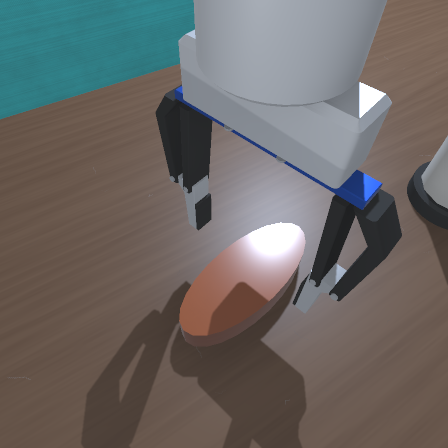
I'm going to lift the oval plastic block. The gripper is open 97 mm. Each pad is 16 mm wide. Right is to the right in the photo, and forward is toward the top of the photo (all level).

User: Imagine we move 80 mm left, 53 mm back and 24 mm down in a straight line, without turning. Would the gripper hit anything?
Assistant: No
